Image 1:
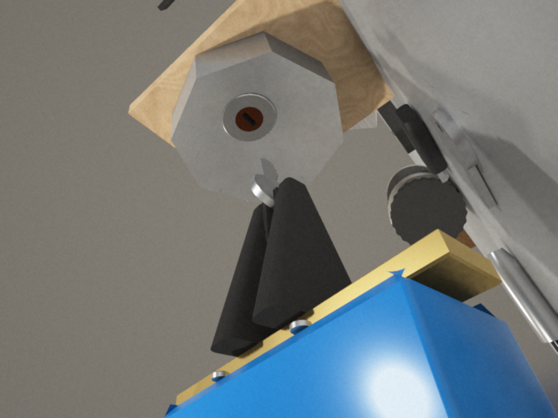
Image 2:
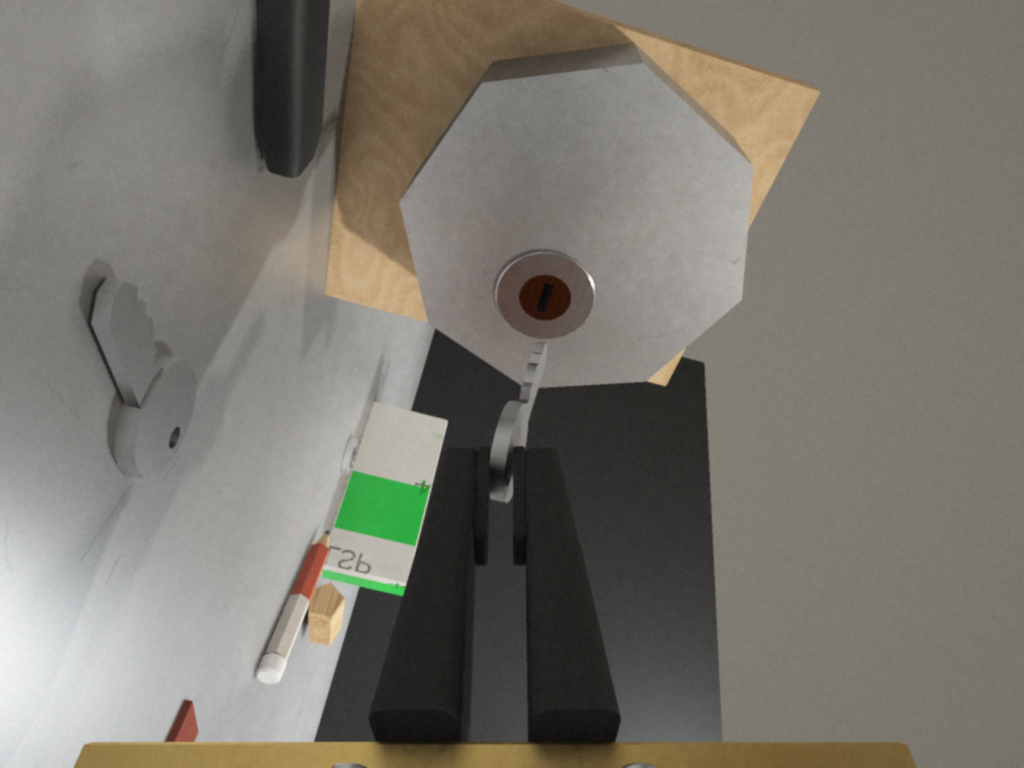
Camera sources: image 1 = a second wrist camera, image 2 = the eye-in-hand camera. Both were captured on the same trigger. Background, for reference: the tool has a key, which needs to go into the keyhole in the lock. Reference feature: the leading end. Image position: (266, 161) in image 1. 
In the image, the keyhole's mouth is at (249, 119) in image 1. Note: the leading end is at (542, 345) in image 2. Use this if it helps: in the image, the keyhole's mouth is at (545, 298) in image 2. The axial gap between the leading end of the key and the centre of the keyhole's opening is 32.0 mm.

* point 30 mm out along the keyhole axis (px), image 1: (257, 154)
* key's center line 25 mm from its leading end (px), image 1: (272, 186)
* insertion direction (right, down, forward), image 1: [-0.18, -0.71, 0.68]
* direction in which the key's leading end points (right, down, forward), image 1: [-0.13, -0.51, 0.85]
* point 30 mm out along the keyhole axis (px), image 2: (540, 358)
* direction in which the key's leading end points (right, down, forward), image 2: [0.25, -0.73, 0.64]
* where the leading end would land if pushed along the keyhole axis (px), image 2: (547, 282)
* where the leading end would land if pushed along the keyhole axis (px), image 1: (256, 124)

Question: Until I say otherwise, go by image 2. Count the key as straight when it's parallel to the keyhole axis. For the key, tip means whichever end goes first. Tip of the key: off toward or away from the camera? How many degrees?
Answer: Toward, 12.0°

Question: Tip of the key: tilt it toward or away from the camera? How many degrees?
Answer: Away, 12.0°

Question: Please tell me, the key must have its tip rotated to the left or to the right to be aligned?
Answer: To the left.

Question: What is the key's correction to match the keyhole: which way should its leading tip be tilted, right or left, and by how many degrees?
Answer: Left, 10.0 degrees

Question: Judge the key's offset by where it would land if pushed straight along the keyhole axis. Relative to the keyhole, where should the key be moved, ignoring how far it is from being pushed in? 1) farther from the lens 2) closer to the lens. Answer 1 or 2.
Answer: 1

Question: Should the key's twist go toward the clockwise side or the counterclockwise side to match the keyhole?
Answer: clockwise

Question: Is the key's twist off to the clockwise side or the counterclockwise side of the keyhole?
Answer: counterclockwise

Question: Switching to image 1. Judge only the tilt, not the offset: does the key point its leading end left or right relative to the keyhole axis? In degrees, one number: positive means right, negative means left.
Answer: 0.5

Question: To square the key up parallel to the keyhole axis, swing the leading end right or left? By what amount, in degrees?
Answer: left, 0.5 degrees

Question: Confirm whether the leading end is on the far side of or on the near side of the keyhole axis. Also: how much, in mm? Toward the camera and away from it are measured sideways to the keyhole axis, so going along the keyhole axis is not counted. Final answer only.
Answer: far side, 3.9 mm

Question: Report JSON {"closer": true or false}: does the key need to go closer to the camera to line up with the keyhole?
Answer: {"closer": true}
